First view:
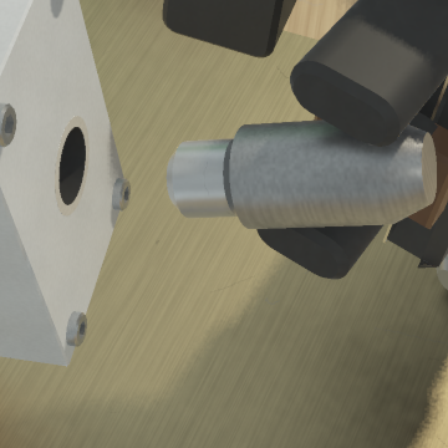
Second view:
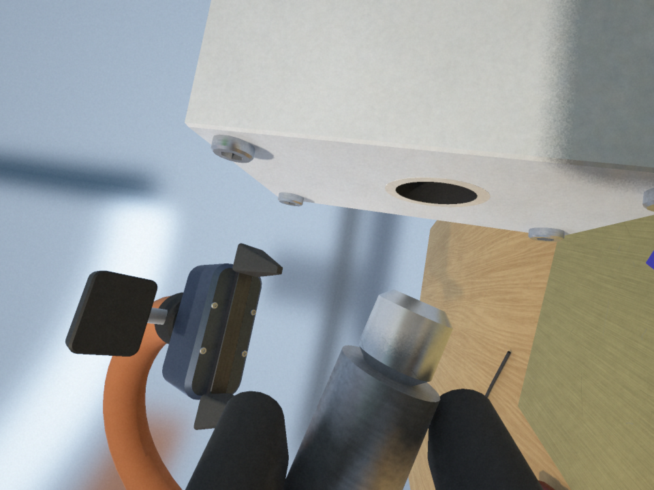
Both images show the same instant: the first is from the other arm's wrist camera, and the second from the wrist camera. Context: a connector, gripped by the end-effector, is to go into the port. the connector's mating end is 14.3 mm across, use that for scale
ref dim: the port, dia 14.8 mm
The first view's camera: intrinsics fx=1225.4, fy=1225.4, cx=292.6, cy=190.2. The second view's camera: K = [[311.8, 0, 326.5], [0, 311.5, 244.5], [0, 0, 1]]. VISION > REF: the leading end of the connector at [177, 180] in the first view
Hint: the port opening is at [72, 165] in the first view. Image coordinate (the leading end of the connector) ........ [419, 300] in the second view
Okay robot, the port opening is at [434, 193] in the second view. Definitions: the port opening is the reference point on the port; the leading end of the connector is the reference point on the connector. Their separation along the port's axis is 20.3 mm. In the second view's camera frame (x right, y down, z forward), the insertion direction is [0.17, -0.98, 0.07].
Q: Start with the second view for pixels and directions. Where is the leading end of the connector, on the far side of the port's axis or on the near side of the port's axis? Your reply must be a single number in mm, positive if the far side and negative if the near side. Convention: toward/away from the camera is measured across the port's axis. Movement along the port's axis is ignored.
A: 0.2
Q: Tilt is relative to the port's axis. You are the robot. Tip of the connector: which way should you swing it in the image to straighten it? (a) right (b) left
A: b
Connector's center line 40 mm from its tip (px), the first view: [388, 170]
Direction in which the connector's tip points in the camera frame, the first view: [-0.95, 0.04, 0.32]
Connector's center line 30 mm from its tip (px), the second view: [354, 452]
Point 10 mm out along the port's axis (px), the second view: [426, 245]
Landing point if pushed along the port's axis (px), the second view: [435, 194]
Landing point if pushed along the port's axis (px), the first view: [72, 167]
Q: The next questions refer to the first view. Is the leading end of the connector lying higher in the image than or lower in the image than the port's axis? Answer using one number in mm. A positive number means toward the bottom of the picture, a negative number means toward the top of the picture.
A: 0.3
